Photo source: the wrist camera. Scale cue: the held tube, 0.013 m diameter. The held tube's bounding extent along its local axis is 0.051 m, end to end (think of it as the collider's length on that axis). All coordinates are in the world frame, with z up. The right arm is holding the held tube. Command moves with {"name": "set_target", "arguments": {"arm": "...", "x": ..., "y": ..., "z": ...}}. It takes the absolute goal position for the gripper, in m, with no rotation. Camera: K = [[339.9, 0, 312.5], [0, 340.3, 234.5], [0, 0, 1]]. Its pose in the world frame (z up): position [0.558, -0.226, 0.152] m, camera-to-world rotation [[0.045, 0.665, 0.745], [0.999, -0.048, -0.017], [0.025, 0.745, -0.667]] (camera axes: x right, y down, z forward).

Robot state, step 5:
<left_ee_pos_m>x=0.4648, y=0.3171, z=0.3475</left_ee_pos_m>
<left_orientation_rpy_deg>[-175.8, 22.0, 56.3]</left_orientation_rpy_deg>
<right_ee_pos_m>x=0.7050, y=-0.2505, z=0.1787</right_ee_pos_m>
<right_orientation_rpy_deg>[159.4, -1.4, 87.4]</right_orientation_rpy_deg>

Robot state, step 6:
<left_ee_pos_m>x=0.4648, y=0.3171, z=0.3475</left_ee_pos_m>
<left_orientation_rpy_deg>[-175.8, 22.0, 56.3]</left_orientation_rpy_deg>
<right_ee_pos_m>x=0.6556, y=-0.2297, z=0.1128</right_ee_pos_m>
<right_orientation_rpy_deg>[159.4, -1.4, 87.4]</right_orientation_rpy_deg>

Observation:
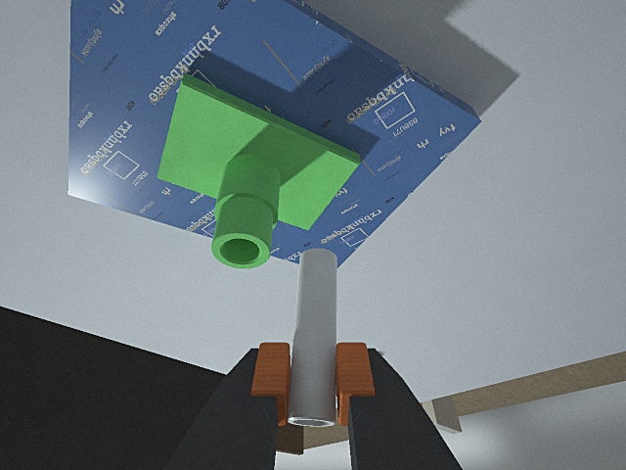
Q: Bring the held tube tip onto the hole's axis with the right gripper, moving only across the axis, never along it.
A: {"name": "set_target", "arguments": {"arm": "right", "x": 0.6637, "y": -0.2599, "z": 0.1128}}
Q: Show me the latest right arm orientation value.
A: [159.4, -1.4, 87.4]
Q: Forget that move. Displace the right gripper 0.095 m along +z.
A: {"name": "set_target", "arguments": {"arm": "right", "x": 0.6556, "y": -0.2297, "z": 0.2078}}
